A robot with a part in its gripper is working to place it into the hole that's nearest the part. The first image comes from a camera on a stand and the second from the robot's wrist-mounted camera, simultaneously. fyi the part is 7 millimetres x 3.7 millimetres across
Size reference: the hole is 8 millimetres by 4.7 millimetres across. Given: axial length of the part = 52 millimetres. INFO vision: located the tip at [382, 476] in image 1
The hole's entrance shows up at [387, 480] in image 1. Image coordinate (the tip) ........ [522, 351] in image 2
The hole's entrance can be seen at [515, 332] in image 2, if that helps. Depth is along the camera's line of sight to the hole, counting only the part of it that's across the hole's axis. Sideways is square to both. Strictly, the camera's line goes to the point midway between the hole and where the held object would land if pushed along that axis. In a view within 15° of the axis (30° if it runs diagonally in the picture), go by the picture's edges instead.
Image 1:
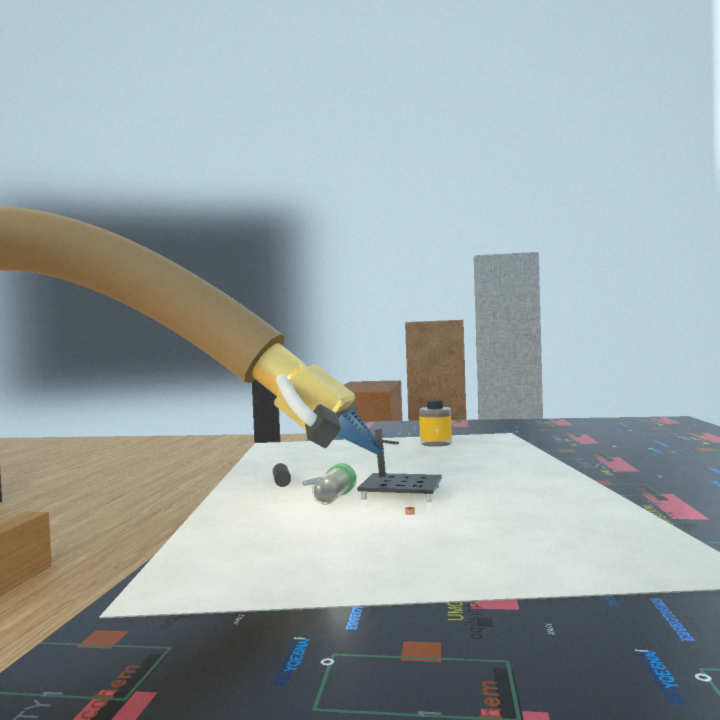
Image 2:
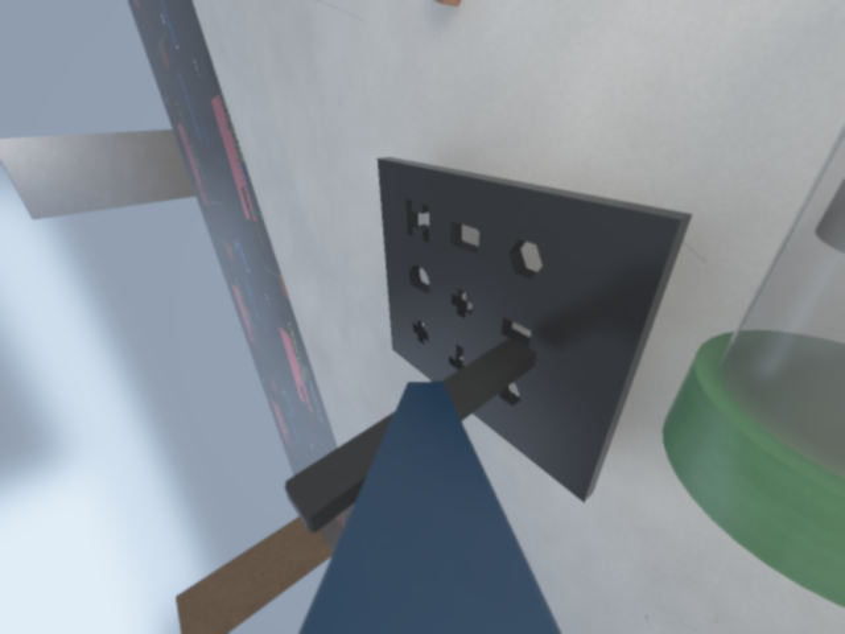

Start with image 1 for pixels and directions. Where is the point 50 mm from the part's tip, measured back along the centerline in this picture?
[378, 431]
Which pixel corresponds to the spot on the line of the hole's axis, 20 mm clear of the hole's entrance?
[386, 462]
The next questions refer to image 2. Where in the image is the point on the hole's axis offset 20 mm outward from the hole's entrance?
[450, 368]
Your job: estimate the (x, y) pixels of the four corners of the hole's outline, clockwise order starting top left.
[502, 317], [530, 331], [528, 348], [501, 333]
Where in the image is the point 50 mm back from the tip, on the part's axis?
[308, 500]
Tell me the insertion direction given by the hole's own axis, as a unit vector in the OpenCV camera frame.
[0.77, -0.34, 0.54]
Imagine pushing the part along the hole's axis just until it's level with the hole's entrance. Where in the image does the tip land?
[534, 344]
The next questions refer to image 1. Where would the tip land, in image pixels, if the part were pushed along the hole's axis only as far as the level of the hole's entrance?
[382, 480]
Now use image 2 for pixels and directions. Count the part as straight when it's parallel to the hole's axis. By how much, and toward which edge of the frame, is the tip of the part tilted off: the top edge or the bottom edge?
3° toward the top edge
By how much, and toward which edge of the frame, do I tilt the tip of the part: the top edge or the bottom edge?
3° toward the bottom edge
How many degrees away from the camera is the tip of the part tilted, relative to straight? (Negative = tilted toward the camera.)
2°
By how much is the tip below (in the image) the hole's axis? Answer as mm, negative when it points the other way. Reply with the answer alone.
4.3
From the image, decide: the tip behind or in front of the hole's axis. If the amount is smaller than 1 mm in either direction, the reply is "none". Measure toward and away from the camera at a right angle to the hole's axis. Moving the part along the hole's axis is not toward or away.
In front
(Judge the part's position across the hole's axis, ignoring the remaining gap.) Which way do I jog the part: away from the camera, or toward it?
away
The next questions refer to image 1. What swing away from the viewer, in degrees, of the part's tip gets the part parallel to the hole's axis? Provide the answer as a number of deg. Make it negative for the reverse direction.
1
